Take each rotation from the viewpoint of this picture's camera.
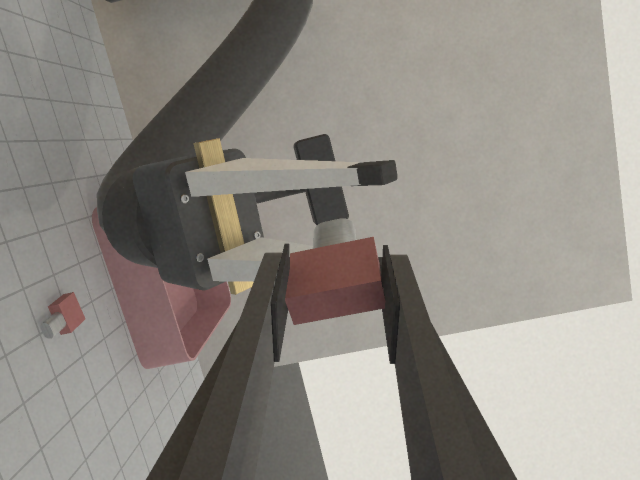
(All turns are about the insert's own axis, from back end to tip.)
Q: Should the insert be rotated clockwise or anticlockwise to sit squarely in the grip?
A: clockwise
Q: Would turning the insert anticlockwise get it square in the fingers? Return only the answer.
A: no
